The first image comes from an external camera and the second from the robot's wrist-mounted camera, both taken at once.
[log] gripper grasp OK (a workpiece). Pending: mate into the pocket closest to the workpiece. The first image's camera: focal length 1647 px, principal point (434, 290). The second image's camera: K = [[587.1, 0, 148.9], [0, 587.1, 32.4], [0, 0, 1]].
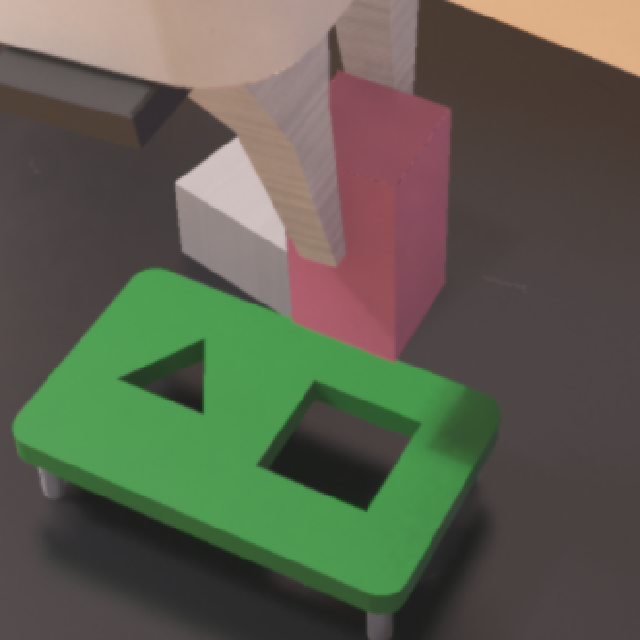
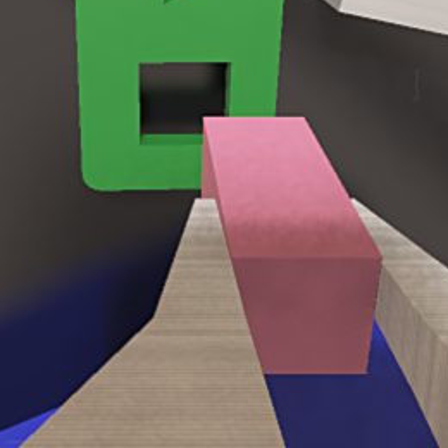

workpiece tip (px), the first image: (369, 303)
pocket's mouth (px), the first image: (339, 443)
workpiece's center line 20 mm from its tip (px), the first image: (367, 230)
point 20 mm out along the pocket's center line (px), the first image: (339, 379)
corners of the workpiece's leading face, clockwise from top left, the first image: (345, 247), (444, 284), (394, 362), (291, 322)
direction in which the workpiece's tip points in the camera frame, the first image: [-0.02, 0.66, 0.75]
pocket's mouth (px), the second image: (184, 104)
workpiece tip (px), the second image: (250, 160)
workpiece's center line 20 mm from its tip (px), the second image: (268, 215)
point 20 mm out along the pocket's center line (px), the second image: (192, 140)
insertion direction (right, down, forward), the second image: [-0.03, -0.31, 0.95]
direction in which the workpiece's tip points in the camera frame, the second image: [0.00, -0.30, 0.95]
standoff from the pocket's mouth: 29.5 mm
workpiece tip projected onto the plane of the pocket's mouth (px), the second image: (229, 104)
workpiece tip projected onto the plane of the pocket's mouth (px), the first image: (368, 401)
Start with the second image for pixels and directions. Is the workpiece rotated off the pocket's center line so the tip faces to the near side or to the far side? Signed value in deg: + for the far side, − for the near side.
1
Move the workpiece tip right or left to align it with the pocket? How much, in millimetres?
11.5 mm left
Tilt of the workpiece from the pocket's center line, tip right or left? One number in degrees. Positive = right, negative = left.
2
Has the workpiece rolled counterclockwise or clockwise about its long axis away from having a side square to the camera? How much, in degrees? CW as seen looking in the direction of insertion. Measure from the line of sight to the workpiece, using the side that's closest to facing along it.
19° clockwise
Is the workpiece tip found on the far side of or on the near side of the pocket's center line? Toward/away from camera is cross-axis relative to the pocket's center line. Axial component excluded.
far side
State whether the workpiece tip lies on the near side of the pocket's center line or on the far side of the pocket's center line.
far side
